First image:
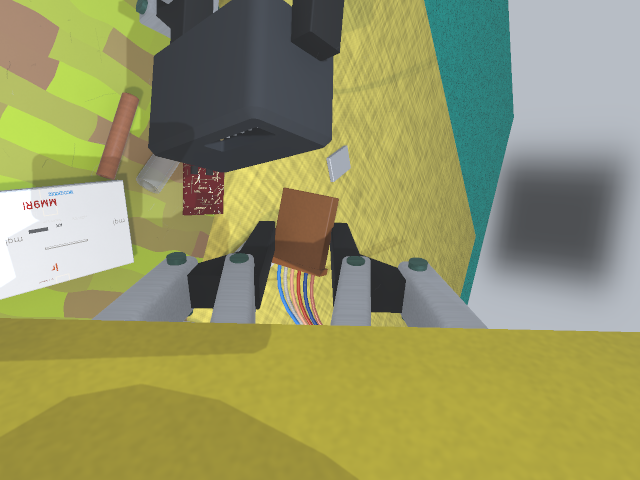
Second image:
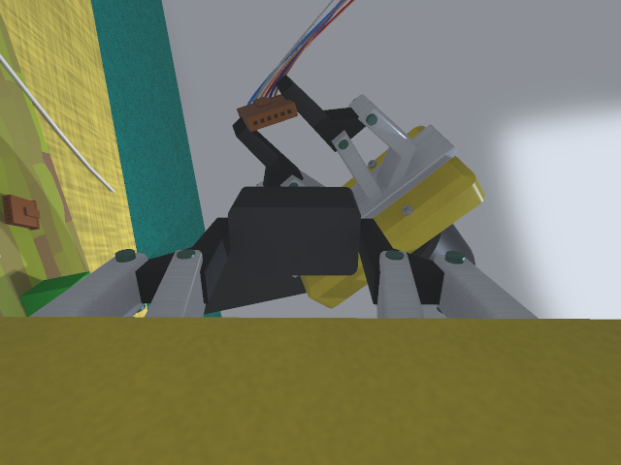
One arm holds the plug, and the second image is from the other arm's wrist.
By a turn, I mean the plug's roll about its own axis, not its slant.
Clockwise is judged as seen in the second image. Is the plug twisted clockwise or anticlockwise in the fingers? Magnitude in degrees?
26 degrees clockwise

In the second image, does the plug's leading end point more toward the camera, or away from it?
Toward
